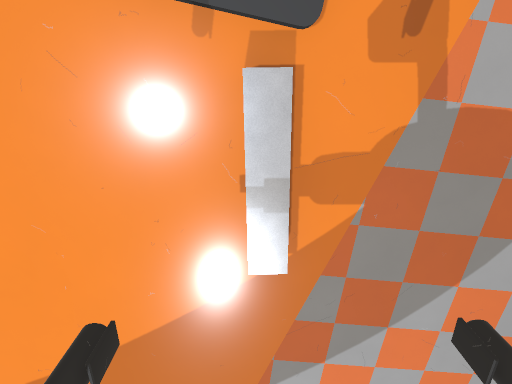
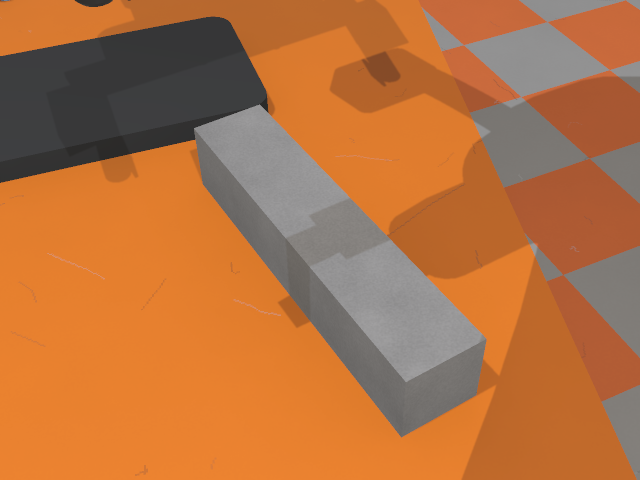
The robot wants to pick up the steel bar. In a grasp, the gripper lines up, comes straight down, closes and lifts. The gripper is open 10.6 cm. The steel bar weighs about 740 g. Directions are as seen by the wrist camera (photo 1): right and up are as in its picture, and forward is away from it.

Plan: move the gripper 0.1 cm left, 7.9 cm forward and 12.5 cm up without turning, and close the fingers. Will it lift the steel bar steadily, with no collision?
No

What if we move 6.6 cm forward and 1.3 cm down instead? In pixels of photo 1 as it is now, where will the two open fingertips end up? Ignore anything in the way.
[174, 298] and [372, 296]

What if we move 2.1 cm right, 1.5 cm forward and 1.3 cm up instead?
[194, 276] and [482, 274]

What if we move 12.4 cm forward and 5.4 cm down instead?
[196, 325] and [341, 324]

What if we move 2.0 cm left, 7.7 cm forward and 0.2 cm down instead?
[145, 272] and [330, 270]
